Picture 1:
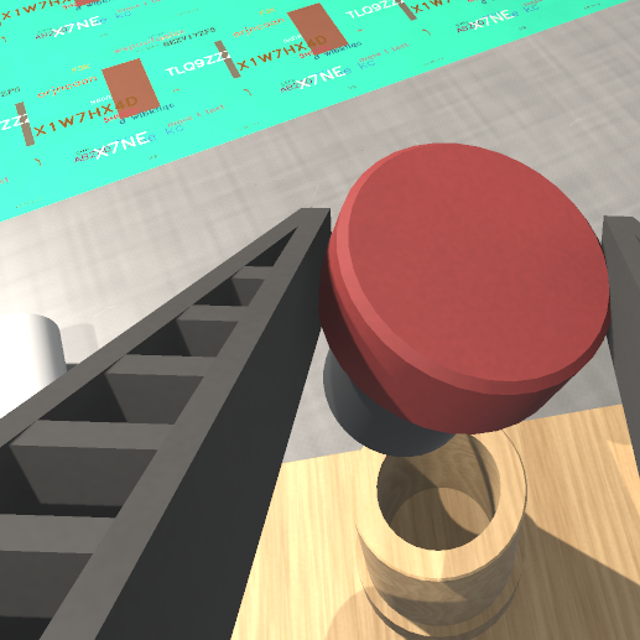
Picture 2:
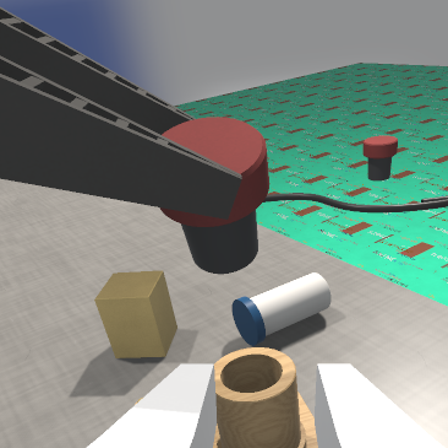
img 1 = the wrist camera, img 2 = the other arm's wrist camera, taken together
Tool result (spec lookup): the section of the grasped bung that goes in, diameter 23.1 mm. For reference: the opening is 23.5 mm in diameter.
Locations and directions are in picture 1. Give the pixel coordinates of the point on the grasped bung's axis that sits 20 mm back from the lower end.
(442, 314)
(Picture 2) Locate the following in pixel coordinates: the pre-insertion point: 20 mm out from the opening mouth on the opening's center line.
(244, 327)
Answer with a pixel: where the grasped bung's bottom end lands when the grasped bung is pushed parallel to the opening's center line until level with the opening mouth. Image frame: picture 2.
(243, 365)
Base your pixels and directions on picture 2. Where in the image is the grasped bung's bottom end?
(225, 249)
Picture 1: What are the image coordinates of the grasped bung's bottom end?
(398, 381)
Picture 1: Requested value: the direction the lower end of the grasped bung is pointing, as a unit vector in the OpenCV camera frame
[-0.32, 0.59, 0.74]
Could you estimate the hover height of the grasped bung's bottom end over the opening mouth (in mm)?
47.0 mm
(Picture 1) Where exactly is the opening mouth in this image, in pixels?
(438, 485)
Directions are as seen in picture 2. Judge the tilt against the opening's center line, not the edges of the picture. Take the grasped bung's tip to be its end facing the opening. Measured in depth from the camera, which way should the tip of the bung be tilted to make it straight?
Toward the camera
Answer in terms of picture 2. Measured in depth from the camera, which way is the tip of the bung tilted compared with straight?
Away from the camera
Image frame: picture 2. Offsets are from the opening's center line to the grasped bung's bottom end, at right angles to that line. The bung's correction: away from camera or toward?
Toward the camera.
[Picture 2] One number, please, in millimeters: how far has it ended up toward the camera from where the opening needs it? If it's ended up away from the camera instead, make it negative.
-5.1 mm
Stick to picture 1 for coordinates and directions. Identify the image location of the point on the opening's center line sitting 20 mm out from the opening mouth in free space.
(437, 442)
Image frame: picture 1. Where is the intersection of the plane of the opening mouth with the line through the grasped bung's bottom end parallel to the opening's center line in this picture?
(411, 498)
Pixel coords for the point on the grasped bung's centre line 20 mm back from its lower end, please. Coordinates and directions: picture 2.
(214, 196)
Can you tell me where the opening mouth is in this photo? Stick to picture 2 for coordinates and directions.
(251, 372)
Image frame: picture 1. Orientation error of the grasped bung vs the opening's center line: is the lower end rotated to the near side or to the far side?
Far side
